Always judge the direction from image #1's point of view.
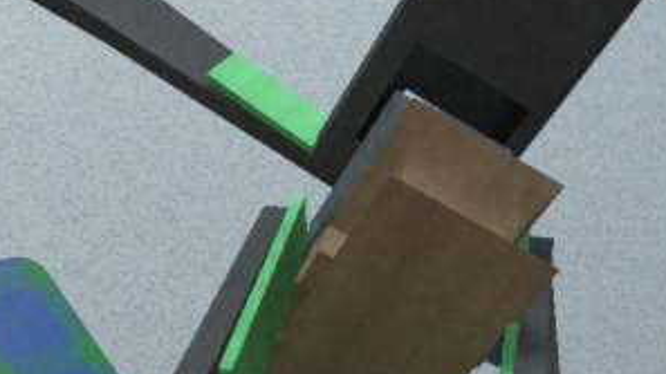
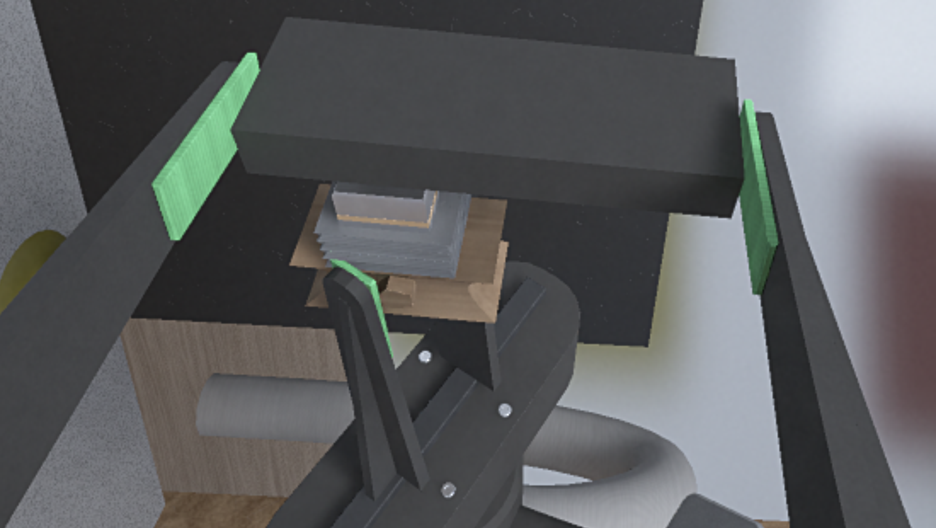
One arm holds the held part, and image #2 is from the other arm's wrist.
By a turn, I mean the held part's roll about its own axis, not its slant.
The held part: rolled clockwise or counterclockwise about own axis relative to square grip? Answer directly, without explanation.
clockwise
